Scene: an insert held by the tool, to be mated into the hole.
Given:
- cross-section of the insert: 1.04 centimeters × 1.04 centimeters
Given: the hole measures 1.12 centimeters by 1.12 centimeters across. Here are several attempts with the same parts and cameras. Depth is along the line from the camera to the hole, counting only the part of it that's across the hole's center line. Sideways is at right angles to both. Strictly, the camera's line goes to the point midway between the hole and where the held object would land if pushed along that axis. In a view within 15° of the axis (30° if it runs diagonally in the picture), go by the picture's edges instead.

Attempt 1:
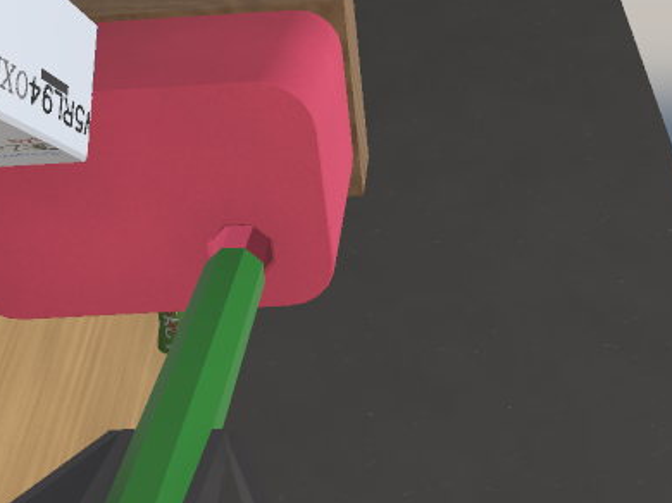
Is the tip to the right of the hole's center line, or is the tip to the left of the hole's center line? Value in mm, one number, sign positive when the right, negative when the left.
0.2
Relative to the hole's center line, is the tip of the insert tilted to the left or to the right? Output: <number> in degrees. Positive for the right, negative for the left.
-1

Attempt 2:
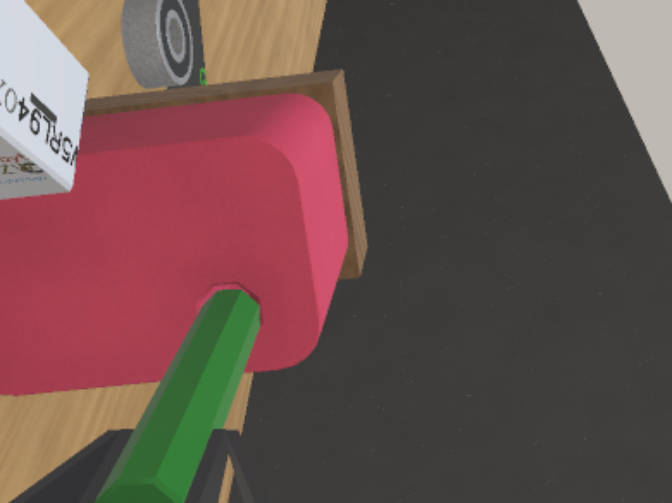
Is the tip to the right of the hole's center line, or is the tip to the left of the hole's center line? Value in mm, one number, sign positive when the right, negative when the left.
0.5
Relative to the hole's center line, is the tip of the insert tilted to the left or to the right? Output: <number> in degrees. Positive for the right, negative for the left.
-3

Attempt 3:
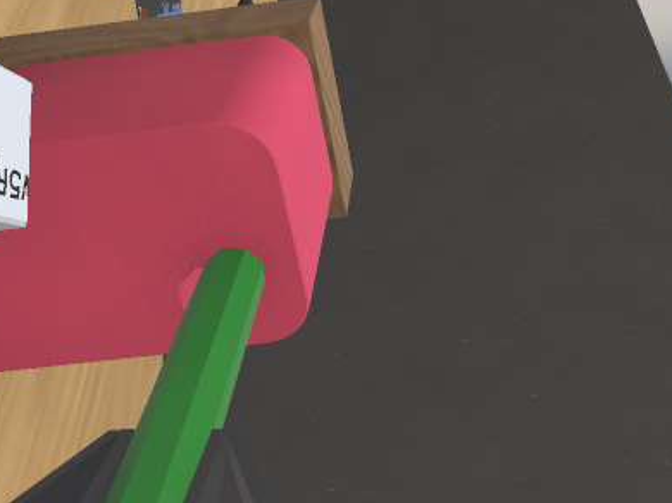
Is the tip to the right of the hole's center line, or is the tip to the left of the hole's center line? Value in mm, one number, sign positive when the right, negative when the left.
2.4
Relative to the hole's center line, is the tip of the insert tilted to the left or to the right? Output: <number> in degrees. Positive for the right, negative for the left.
0

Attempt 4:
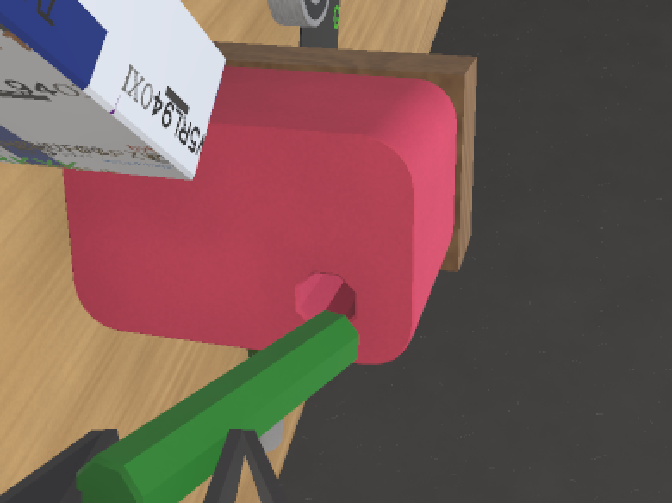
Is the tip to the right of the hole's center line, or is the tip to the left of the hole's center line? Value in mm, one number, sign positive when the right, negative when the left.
5.0
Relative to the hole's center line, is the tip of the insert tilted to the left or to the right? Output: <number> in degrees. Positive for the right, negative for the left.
15

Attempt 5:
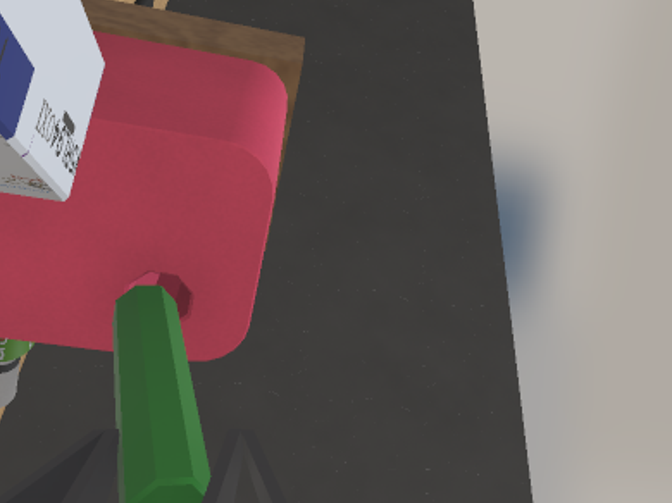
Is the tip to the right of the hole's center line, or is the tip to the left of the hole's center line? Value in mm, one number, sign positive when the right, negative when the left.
-1.8
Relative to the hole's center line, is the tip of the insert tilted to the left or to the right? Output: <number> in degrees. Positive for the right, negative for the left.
-12

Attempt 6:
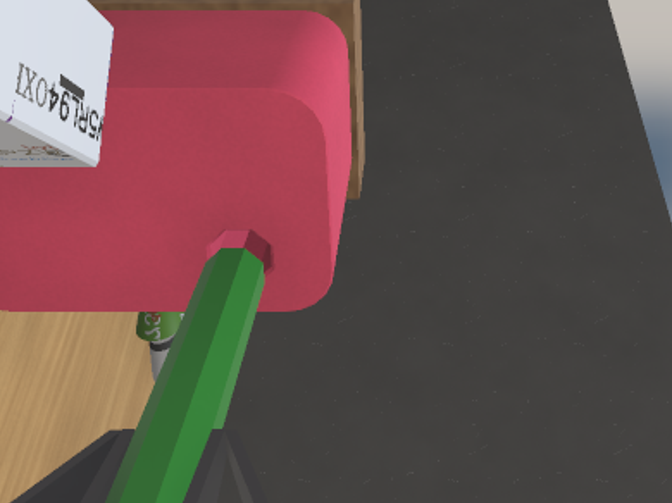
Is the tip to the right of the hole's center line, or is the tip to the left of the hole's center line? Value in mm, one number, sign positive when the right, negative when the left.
0.0
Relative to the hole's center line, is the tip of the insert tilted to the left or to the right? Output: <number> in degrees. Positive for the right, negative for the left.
0

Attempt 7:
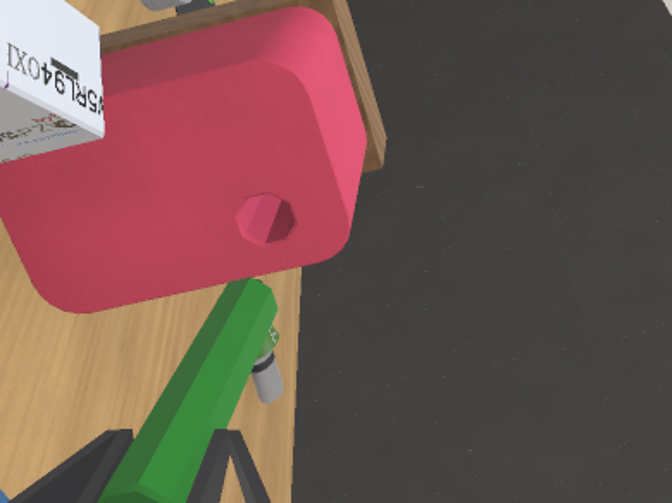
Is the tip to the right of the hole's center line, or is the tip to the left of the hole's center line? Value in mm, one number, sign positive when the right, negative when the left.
2.6
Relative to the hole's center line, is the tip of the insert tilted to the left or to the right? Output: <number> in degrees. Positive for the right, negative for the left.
4
